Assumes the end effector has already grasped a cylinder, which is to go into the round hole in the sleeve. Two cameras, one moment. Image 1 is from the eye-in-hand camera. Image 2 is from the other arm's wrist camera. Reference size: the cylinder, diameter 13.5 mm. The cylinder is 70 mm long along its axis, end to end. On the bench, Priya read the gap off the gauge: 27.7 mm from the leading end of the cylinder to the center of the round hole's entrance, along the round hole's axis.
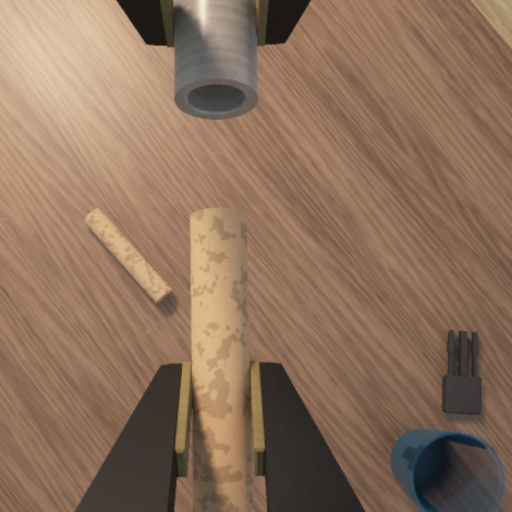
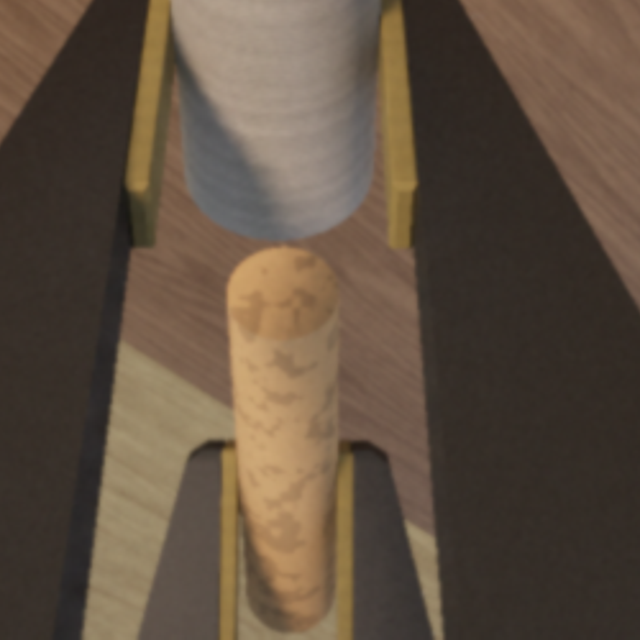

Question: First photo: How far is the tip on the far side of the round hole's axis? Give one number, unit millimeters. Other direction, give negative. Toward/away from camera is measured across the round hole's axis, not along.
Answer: 4

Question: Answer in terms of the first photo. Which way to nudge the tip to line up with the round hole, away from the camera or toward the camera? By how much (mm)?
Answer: Toward, 4 mm
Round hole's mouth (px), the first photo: x=216, y=100
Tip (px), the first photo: x=218, y=216
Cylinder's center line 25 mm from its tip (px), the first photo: x=220, y=319
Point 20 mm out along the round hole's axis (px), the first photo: x=217, y=179
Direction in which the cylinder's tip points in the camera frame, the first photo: [-0.02, -0.99, 0.17]
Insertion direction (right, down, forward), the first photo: [-0.01, -0.99, 0.16]
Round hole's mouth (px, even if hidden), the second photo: x=279, y=164
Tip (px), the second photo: x=283, y=292
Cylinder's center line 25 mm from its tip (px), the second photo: x=286, y=412
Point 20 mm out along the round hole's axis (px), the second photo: x=281, y=281
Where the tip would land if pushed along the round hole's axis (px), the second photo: x=280, y=134
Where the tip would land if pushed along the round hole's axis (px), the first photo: x=216, y=109
